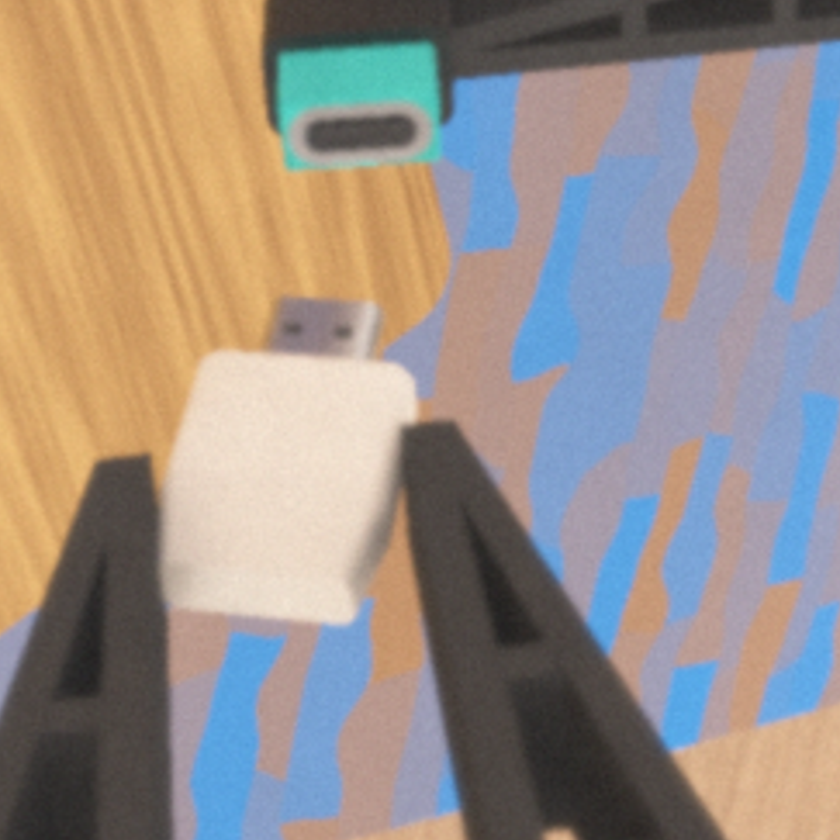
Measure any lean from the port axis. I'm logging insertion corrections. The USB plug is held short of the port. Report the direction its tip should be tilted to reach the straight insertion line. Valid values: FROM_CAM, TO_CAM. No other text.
FROM_CAM
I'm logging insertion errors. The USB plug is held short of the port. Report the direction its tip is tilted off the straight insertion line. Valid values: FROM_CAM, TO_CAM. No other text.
TO_CAM
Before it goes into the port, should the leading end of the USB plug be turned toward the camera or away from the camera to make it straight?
away
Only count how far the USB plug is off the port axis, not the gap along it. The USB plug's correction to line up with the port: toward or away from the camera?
Toward
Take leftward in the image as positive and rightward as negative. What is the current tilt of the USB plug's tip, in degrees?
-11°
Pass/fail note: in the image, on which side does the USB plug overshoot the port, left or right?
Left
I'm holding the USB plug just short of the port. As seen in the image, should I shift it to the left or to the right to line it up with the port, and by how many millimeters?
To the right, 2.6 mm
